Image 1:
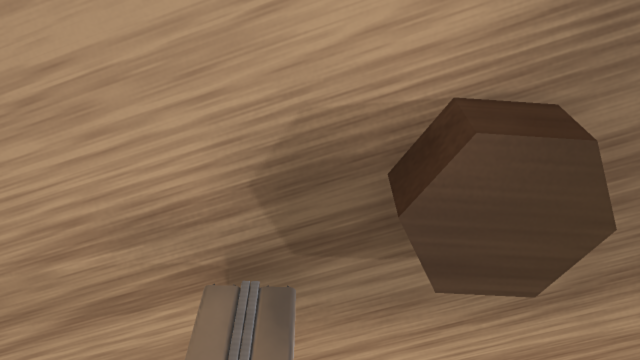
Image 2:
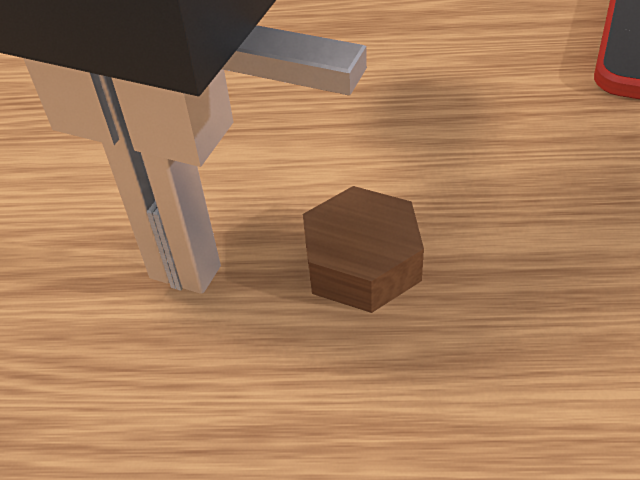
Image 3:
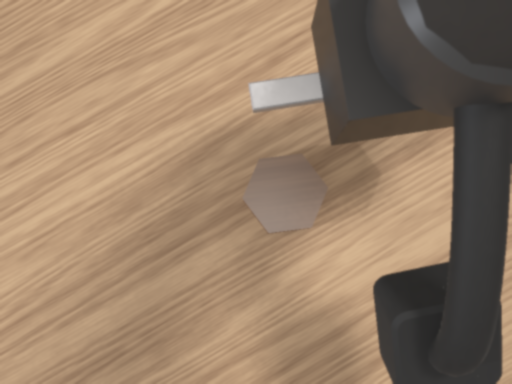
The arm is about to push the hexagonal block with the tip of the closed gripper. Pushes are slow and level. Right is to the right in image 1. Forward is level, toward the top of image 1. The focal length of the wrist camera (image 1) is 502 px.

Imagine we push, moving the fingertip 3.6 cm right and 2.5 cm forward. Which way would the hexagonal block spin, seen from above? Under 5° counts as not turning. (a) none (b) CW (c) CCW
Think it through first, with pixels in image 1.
The push goes from [251, 301] to [443, 199].
In image 1, it goes mostly right.
The center of mass is at [495, 200].
The push's line passes above the center of mass.
Pushing right, above the center of mass, turns it clockwise.
Answer: b
